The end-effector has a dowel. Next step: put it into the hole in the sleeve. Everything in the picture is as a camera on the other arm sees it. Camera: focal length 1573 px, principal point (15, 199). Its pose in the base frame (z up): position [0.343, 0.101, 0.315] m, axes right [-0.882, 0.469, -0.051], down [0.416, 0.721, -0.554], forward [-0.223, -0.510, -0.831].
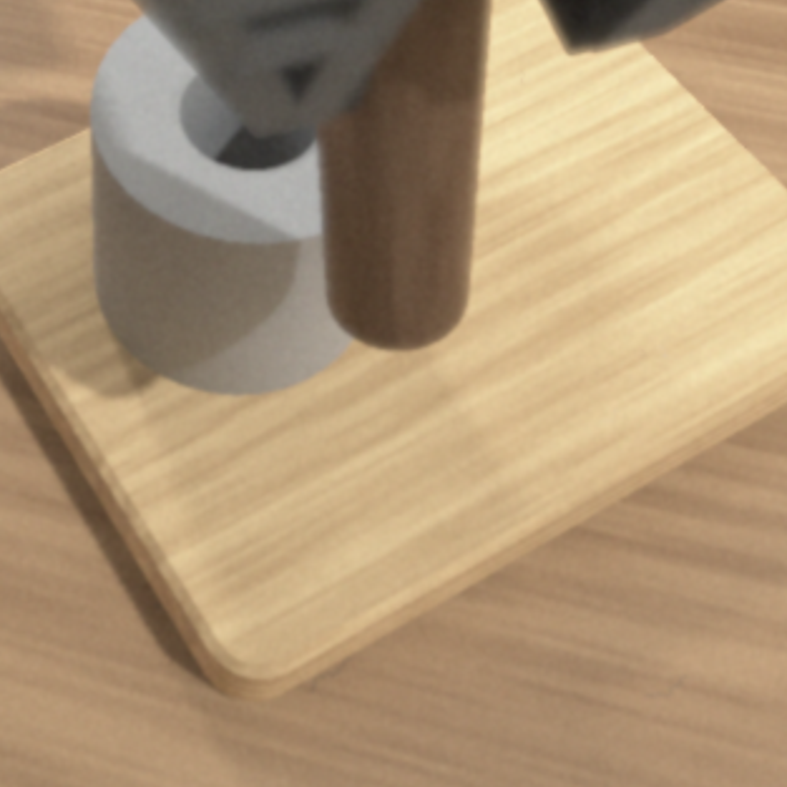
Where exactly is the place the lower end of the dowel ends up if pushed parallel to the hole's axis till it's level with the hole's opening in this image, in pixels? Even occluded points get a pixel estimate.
(379, 347)

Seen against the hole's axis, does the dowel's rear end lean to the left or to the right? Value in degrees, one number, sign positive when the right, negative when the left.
-8

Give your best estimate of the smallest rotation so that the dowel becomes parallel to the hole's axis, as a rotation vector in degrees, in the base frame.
[-6, -6, 0]

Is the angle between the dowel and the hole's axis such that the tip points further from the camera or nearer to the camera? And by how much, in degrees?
Nearer, 1 degree

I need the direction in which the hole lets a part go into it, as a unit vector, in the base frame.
[0.00, 0.00, -1.00]

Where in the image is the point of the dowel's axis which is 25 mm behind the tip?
(399, 36)

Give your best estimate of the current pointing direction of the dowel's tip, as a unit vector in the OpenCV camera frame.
[0.19, 0.58, 0.79]

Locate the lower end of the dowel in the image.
(396, 290)

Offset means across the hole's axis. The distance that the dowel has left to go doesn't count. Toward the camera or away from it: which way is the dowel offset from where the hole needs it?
Toward

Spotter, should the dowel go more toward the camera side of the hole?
No

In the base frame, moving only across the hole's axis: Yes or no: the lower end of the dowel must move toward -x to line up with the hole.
Yes

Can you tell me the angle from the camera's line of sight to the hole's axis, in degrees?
37 degrees

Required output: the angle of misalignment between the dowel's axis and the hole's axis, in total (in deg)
8 degrees
